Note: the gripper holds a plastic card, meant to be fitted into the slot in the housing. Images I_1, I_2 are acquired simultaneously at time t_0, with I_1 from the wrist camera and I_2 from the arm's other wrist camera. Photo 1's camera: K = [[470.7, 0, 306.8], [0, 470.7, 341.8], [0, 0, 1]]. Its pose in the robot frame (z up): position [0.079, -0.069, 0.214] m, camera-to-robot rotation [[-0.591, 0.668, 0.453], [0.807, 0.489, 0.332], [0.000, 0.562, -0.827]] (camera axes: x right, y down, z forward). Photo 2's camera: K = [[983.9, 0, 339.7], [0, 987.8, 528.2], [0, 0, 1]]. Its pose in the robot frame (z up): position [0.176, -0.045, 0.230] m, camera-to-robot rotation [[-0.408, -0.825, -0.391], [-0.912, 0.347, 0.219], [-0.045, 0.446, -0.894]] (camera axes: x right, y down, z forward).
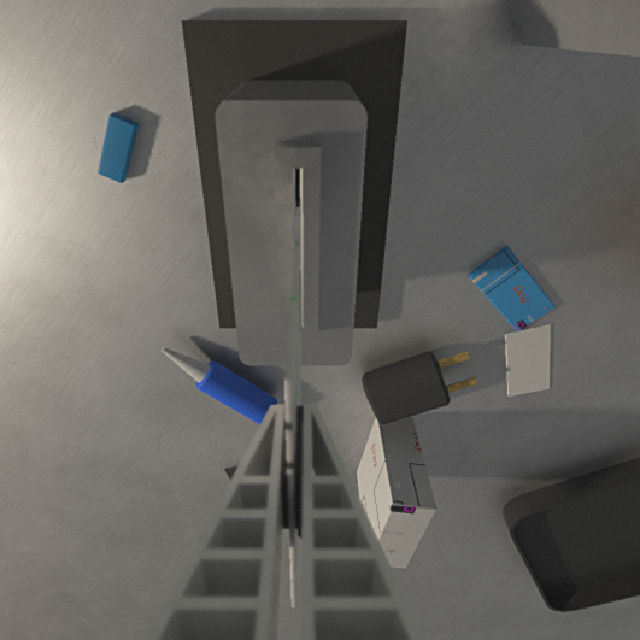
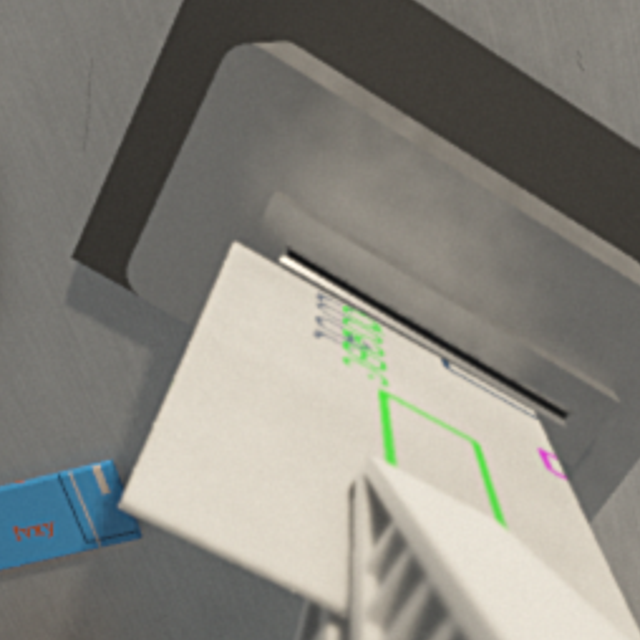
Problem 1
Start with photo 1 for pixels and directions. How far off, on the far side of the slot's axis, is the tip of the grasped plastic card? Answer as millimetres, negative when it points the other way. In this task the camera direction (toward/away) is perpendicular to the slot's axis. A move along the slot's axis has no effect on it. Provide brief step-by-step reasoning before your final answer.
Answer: Photo 1: tip at (299, 291), slot at (298, 255)
Photo 2: tip at (388, 331), slot at (431, 338)
Let g be the gap along the axis, d the offset away from photo 1's camera, and s the offset to the right in photo 1
s ≈ 0.6 mm
In photo 1 it looks 11.4 mm out along the axis: 0.4 g + 0.92 d = 11.4
In photo 2 it looks -2.0 mm out along the axis: 0.27 g - 0.64 d + 0.72 s = -2.0
Solving: g = 10.0 mm, d = 8.0 mm
Answer: 8.0

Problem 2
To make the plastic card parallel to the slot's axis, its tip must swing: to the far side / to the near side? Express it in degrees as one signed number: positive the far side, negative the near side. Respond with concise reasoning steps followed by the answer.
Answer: Tip at (299, 291)
50 mm back along its center line: (296, 384)
If it were straight, that would be at (296, 393)
The difference has a component of 9.1 px to the near side
At about 3.35 px/mm, that's 9.1 / 3.35 = 2.7 mm
Its rear end leans asin(2.7 / 50) = 3° that way, so its tip points to the far side
Answer: -3

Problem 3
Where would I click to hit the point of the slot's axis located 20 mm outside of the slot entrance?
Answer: (297, 283)

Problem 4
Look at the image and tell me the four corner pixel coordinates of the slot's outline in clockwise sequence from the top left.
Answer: (295, 172), (300, 172), (301, 324), (297, 324)

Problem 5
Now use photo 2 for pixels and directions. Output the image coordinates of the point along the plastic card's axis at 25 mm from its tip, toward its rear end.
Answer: (397, 387)

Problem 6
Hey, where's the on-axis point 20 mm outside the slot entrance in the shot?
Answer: (436, 376)

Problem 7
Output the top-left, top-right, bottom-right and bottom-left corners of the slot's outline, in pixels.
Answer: (293, 252), (565, 412), (560, 419), (289, 260)

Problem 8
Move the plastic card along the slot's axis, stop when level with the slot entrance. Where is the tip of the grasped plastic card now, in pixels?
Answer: (388, 315)

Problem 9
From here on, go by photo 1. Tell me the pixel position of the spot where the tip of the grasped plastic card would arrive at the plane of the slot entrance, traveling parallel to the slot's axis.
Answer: (299, 277)

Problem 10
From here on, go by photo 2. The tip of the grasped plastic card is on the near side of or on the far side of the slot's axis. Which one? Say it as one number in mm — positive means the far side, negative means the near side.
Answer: -4.4
